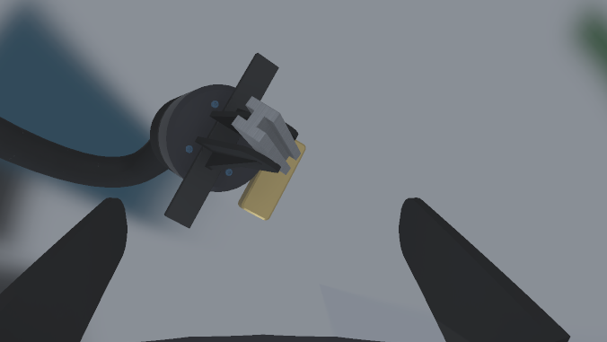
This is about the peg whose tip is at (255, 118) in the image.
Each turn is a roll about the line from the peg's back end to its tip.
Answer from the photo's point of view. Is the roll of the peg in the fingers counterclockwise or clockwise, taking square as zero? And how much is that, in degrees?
Clockwise, 8 degrees
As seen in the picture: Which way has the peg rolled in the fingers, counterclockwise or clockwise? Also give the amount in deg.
Clockwise, 8 degrees
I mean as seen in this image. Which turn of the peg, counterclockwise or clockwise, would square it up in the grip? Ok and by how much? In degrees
Counterclockwise, 8 degrees
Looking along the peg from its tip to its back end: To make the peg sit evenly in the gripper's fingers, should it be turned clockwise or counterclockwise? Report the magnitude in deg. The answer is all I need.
Counterclockwise, 8 degrees
